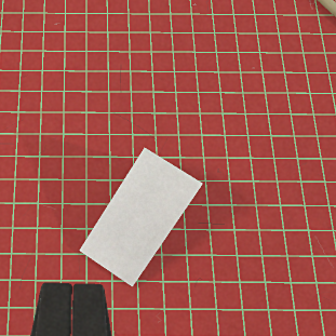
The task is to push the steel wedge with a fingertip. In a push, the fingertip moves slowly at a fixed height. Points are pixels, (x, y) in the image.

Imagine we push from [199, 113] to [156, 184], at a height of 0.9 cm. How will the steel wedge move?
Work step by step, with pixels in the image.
In the image, it goes mostly down.
The center of mass is at [144, 206].
The push's line passes through the center of mass.
Pushing down, through the center of mass, slides it with almost no turn.
Answer: It slides along with almost no turn.
